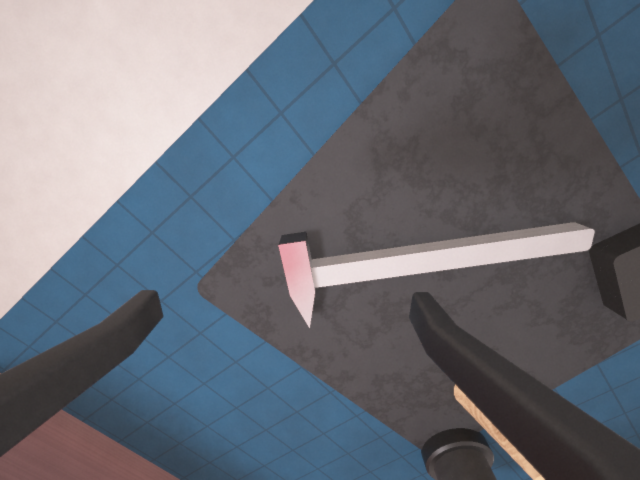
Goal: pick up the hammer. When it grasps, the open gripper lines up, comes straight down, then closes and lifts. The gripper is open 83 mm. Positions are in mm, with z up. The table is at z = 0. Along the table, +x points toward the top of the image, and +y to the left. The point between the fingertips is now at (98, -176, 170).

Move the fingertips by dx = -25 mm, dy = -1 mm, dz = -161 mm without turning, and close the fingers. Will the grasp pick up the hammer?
No

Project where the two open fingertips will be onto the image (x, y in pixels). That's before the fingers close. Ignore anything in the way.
(261, 221) and (353, 222)

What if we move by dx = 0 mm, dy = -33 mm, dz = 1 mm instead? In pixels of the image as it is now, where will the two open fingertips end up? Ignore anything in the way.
(259, 306) and (511, 308)

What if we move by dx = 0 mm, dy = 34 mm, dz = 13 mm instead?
(20, 331) and (308, 333)
